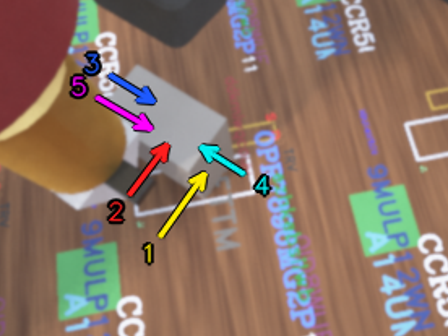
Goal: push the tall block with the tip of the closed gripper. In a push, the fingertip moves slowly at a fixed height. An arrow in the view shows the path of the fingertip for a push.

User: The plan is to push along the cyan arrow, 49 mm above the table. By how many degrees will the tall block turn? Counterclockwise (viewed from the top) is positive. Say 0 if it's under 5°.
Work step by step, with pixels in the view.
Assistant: The push goes from (243, 173) to (202, 147).
In the view, it goes mostly left.
The center of mass is at (173, 137). Projected to the push's height, it's at (167, 126).
The push's line passes through the center of mass.
Pushing left, through the center of mass, slides it with almost no turn.
Answer: 0
